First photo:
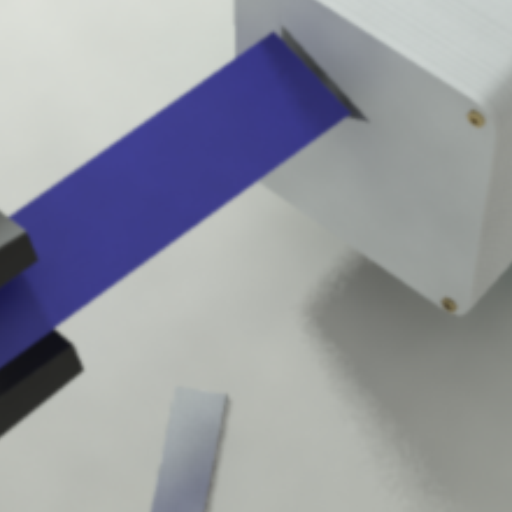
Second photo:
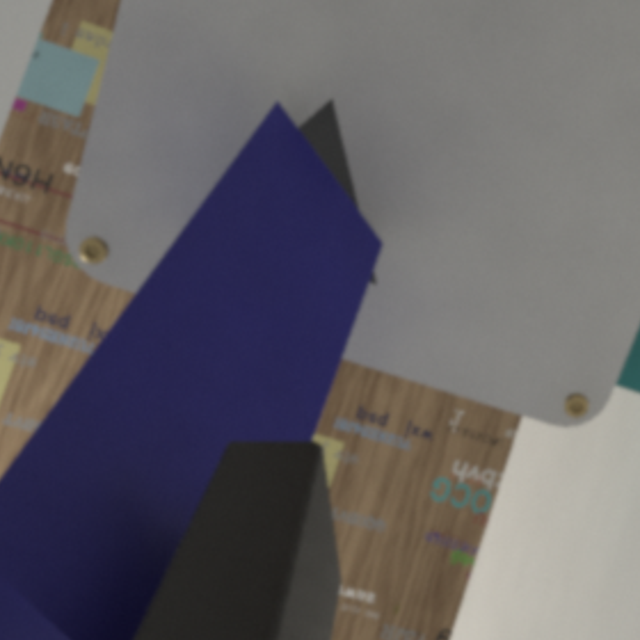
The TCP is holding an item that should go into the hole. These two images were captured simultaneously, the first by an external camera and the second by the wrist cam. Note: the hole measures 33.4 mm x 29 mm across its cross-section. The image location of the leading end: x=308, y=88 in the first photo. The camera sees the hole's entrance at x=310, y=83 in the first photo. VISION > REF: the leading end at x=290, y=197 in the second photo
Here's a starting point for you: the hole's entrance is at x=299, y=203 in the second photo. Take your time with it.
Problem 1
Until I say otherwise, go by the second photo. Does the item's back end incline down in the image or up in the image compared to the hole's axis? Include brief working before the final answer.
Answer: Leading end at x=290, y=197
50 mm back along its center line: x=207, y=344
If it were straight, that would be at x=220, y=285
The difference has a component of 60.0 px down in the image
At about 7.26 px/mm, that's 60.0 / 7.26 = 8.3 mm
Its back end leans asin(8.3 / 50) = 10° that way, so its leading end points up in the image
So: Down
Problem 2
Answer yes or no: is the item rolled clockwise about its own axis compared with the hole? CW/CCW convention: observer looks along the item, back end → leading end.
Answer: No
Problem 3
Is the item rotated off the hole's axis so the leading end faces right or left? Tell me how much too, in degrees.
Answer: Right, 3°
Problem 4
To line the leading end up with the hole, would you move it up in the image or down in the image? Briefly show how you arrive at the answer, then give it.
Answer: Leading end at x=290, y=197, hole at x=299, y=203
Gap along the axis ≈ 2.4 mm
Pushed straight in, it lands at x=293, y=194
Its miss has a component of 9.1 px up in the image
Scale that way ≈ 5.72 px/mm
Offset = 9.1 / 5.72 = 1.6 mm
So: Down
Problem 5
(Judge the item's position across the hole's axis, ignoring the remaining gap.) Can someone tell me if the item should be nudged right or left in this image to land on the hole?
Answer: It should be nudged right.
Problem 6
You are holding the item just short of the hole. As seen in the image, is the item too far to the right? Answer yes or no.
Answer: No
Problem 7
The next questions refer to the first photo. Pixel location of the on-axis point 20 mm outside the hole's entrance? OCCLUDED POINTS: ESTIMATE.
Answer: x=260, y=133
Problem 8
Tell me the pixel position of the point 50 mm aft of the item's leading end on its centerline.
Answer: x=155, y=197
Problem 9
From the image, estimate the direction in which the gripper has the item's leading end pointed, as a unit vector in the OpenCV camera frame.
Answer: [0.79, -0.55, 0.28]
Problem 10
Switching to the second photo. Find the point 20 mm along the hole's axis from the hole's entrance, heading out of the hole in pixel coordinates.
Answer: x=277, y=233
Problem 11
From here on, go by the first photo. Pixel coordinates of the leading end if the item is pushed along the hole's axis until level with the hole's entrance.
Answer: x=314, y=82
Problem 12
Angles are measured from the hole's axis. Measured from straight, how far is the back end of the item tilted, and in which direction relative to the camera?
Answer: 4°, away from the camera
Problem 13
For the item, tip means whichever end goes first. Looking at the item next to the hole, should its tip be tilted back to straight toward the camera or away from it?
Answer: Its tip should be tilted back away from the camera.
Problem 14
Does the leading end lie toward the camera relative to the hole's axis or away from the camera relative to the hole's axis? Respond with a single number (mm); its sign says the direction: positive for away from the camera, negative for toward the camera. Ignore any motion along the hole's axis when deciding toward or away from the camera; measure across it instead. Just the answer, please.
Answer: -1.8
